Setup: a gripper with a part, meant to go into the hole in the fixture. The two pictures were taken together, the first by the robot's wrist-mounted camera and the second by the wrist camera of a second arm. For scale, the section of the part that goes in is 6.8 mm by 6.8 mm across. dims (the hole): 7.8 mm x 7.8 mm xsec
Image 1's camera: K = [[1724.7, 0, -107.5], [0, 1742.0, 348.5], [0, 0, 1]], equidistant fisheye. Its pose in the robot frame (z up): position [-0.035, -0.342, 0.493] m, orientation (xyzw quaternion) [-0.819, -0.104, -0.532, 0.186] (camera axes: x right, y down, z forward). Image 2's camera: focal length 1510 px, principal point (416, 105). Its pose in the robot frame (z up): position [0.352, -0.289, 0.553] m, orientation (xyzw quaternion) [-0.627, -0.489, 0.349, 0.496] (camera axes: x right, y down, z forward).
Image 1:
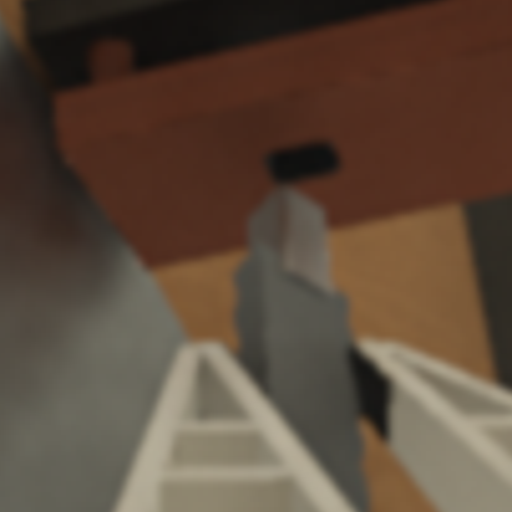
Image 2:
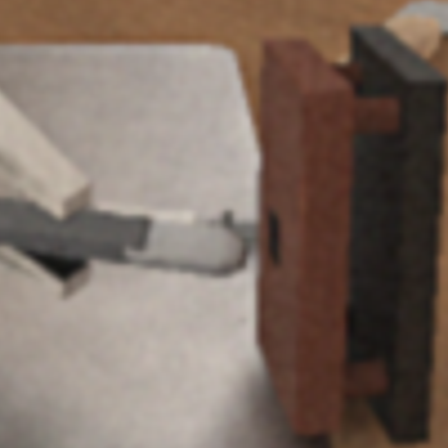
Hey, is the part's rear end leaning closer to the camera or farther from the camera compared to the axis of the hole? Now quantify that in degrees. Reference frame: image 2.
farther, 24°
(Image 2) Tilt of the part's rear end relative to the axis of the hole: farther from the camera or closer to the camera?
farther
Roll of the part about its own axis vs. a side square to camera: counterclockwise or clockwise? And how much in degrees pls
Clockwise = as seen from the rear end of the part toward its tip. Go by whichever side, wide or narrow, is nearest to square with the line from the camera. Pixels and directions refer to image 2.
Unclear from this view: probably between 25° clockwise and 23° counterclockwise. A closer look or another angle would help.
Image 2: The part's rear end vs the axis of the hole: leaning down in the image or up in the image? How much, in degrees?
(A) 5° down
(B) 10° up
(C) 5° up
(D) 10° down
B
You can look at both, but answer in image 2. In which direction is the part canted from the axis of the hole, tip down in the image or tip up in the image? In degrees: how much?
down, 10°
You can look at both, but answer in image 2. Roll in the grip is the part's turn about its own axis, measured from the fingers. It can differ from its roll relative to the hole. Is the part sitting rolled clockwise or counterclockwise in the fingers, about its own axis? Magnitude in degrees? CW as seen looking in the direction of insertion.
Hard to tell from this view: somewhere between 52° clockwise and 21° clockwise. A closer look or another angle would help.
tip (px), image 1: (285, 203)
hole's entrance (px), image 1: (302, 163)
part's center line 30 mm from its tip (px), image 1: (297, 382)
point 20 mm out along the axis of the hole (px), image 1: (327, 323)
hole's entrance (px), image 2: (274, 237)
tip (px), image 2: (244, 255)
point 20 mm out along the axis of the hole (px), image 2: (144, 244)
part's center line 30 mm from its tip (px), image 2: (60, 231)
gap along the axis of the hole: 4.6 mm
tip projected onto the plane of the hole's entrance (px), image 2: (274, 253)
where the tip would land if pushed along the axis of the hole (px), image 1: (279, 168)
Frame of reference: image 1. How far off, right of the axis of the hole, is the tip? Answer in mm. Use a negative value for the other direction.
-2.7
